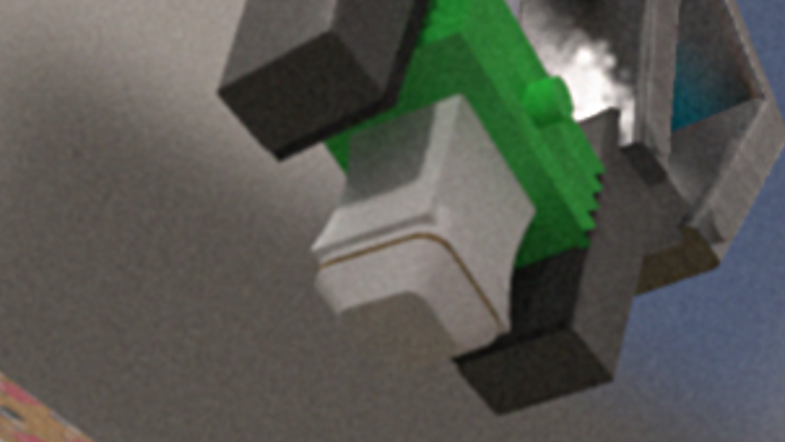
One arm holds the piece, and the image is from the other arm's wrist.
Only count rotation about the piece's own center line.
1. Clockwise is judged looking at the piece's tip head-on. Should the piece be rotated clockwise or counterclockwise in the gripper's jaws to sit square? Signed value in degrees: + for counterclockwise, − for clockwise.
5
